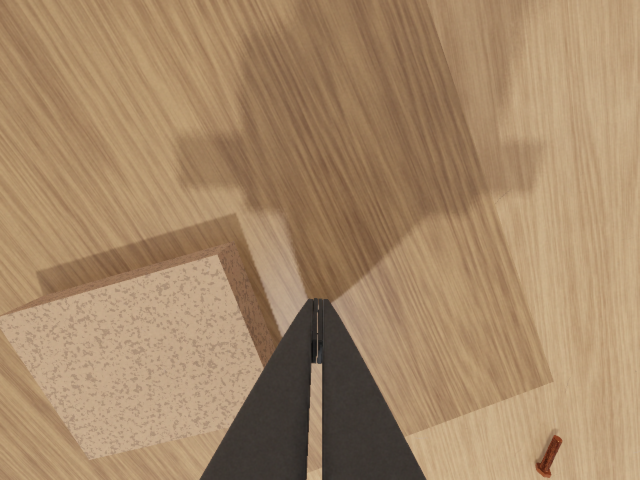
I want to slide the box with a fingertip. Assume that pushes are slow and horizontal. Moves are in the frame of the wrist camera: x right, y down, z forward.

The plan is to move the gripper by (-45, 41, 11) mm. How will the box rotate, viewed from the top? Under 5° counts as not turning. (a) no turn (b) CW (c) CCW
b
